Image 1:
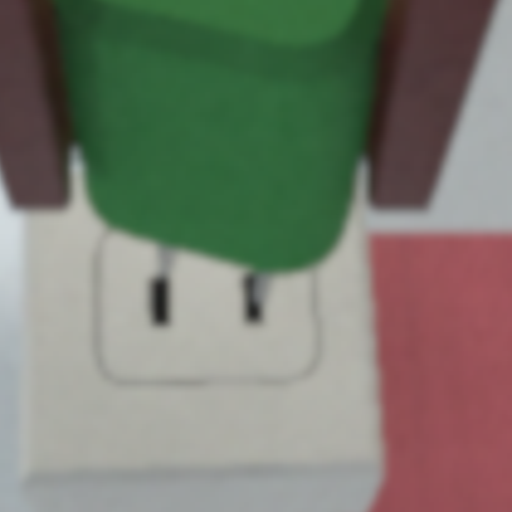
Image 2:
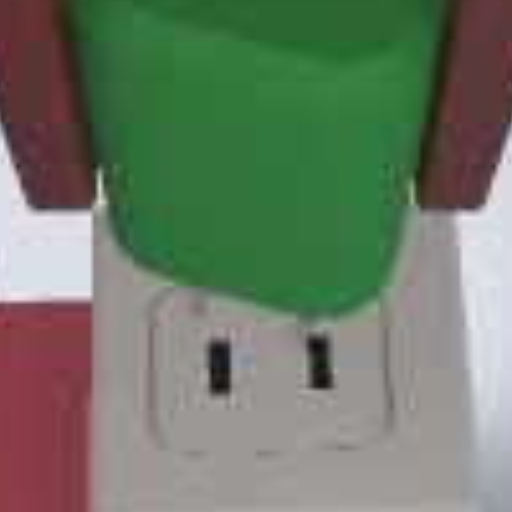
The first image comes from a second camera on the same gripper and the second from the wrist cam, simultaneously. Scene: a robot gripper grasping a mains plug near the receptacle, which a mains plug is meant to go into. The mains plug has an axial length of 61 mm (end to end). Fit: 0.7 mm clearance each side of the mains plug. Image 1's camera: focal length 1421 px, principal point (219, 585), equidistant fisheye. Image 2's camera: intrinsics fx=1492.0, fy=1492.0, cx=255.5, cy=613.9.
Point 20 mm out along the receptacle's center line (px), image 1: (207, 237)
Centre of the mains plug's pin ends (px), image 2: (256, 309)
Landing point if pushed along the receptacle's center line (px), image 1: (218, 306)
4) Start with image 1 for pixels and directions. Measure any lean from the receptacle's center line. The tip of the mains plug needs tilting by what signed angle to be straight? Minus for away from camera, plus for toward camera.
-4°
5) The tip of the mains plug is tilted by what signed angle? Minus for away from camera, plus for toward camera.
+4°
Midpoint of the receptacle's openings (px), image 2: (269, 364)
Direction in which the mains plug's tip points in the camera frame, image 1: [0.00, 0.26, 0.97]
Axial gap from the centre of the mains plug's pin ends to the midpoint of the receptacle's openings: 12 mm
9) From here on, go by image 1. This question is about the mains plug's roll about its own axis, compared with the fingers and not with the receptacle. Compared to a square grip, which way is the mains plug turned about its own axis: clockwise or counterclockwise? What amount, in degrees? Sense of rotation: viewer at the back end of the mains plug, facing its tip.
18° clockwise
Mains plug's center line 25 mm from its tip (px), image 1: (219, 167)
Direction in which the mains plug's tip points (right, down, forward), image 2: [0.00, 0.26, 0.97]
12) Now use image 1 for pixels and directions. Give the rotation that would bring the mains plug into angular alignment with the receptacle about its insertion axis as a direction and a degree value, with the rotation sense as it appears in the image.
anticlockwise 20 deg
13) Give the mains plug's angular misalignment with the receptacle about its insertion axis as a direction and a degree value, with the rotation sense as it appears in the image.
clockwise 20 deg
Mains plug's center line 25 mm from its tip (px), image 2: (256, 198)
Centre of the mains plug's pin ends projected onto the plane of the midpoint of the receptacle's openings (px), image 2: (257, 358)
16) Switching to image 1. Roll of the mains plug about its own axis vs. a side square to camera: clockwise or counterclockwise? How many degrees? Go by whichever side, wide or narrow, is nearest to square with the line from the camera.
18° clockwise
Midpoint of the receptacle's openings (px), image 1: (206, 300)
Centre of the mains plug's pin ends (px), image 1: (219, 270)
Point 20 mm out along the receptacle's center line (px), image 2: (269, 280)
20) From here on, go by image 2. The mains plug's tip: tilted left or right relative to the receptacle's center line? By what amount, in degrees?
1° left
